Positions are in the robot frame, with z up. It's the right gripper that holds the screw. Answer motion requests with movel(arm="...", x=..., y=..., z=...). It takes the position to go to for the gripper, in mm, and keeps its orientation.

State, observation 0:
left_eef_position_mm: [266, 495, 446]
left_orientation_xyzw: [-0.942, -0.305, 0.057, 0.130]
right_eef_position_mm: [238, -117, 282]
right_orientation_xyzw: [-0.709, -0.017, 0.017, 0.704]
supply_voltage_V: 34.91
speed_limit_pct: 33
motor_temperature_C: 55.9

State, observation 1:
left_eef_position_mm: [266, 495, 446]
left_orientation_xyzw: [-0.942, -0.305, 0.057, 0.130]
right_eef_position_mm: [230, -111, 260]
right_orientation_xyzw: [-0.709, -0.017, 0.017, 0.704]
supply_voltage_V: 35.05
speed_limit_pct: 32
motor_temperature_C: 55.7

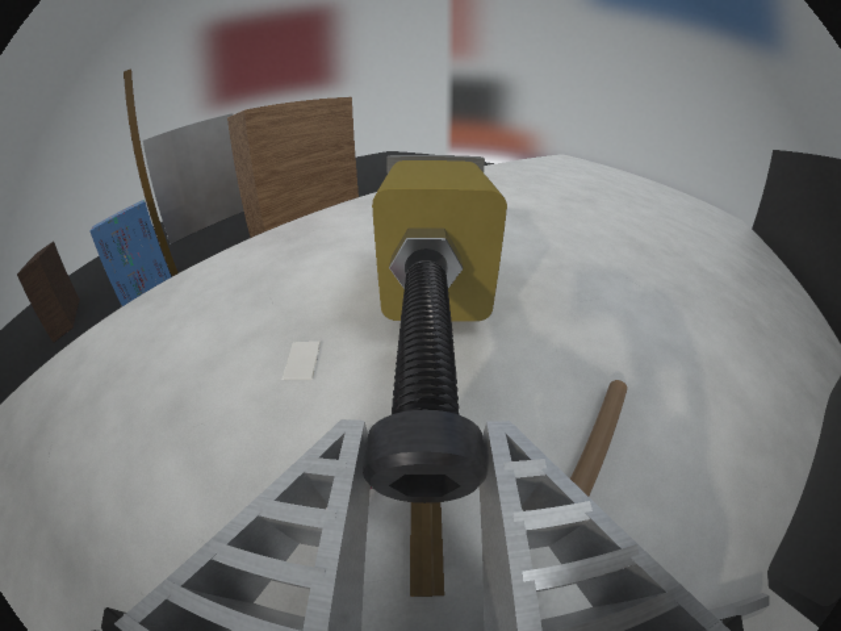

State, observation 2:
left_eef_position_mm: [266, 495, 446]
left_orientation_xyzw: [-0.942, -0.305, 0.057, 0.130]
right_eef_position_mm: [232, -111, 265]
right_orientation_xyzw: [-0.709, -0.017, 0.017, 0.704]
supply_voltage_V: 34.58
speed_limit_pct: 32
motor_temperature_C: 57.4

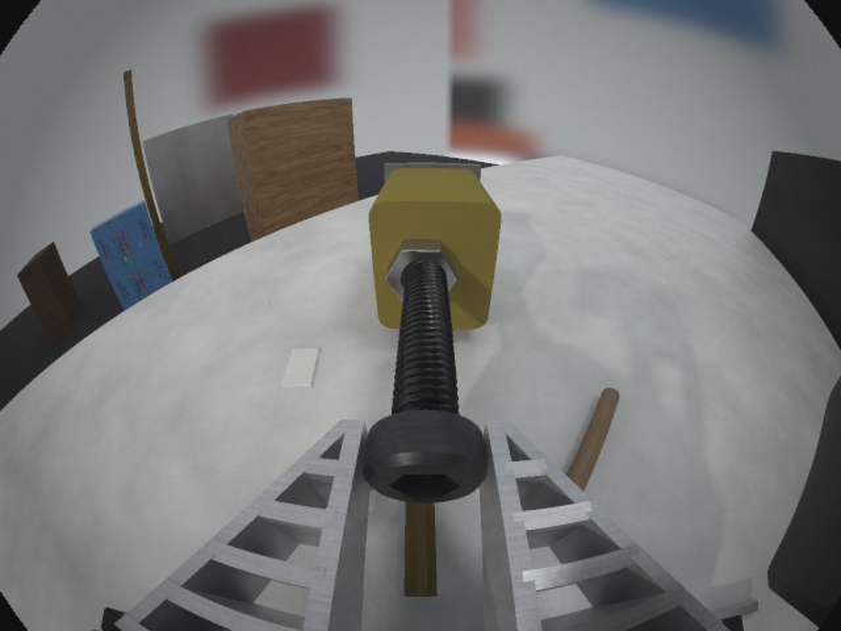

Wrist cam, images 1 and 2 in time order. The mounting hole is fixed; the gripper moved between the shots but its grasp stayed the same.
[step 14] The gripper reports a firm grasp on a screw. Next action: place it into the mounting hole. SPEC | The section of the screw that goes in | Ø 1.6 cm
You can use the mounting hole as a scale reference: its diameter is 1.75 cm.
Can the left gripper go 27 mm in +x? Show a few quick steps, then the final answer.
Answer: Now at [266, 495, 446]
Move by [27, 0, 0]
x: 266 + 27 = 293
y: 495 + 0 = 495
z: 446 + 0 = 446
So: movel(arm="left", x=293, y=495, z=446)
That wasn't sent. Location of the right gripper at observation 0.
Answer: [238, -117, 282]
